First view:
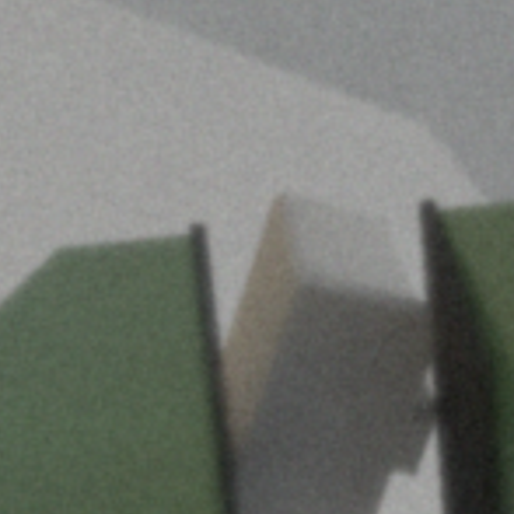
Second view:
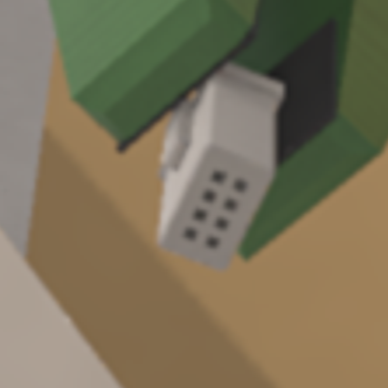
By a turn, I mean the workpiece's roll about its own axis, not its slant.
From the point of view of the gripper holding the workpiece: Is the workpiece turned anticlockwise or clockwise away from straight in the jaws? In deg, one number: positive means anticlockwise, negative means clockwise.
-23
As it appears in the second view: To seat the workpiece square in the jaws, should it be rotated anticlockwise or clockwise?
clockwise
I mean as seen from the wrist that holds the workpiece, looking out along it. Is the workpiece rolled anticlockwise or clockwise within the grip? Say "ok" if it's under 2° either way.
clockwise
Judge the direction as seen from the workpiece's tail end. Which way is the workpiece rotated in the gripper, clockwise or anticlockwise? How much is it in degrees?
clockwise, 23°
